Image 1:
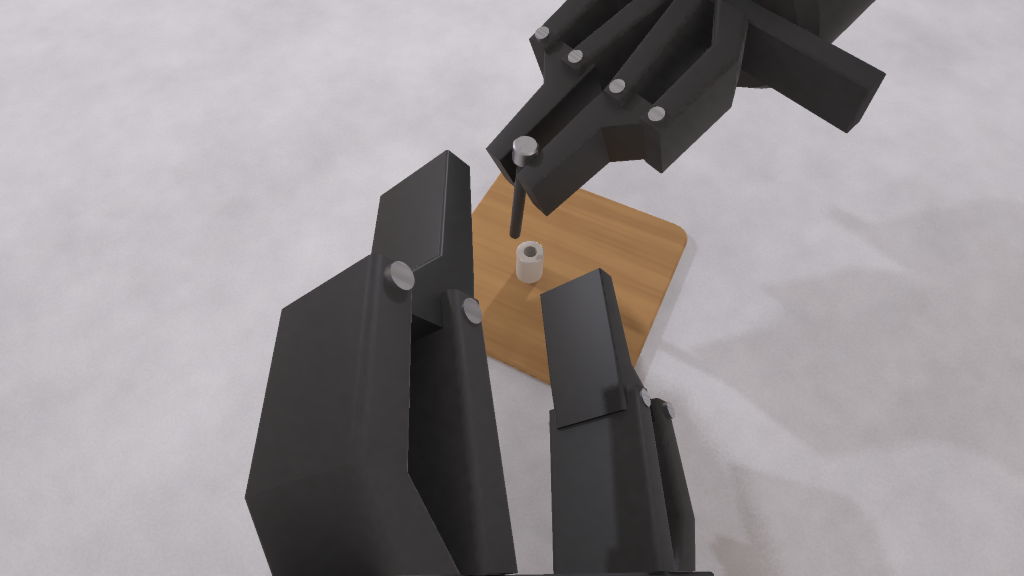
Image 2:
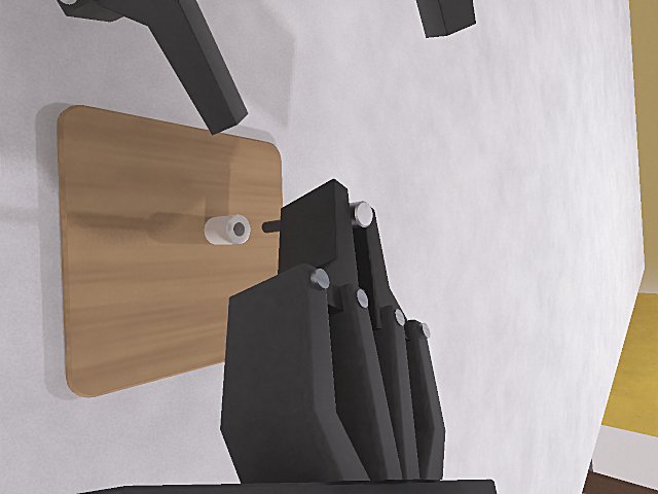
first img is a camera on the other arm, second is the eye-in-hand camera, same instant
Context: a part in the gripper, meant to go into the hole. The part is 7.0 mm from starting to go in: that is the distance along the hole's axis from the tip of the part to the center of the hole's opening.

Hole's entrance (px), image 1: x=530, y=251
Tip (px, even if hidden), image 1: x=514, y=234
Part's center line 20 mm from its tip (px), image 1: x=518, y=203
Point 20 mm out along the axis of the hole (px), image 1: x=532, y=219
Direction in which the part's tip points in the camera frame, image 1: [-0.06, 0.45, 0.89]
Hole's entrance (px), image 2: x=239, y=229
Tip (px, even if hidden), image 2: x=265, y=227
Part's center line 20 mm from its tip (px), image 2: x=300, y=222
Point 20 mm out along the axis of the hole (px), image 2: x=275, y=226
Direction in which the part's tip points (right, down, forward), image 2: [-0.69, 0.05, 0.73]
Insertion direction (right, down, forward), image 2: [-0.75, 0.01, 0.66]
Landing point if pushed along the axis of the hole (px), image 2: x=253, y=228
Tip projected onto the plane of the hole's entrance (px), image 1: x=514, y=245

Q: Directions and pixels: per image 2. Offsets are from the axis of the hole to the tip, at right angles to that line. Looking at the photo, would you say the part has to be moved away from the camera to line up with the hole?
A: No

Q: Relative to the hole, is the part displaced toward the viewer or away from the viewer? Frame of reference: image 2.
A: Away from the viewer

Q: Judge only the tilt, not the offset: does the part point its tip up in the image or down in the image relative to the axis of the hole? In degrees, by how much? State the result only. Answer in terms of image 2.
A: 2° down

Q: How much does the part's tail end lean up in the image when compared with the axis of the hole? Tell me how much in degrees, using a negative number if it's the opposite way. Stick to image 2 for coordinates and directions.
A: 2

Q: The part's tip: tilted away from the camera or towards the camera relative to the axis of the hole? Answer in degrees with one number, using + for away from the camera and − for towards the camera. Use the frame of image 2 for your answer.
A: 5

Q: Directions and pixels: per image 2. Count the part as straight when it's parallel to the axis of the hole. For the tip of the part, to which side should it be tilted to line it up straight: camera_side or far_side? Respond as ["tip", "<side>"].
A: ["tip", "camera_side"]

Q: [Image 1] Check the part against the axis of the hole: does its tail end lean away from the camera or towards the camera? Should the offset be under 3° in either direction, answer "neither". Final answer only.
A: Towards

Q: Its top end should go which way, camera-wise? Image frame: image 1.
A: Away from the camera.
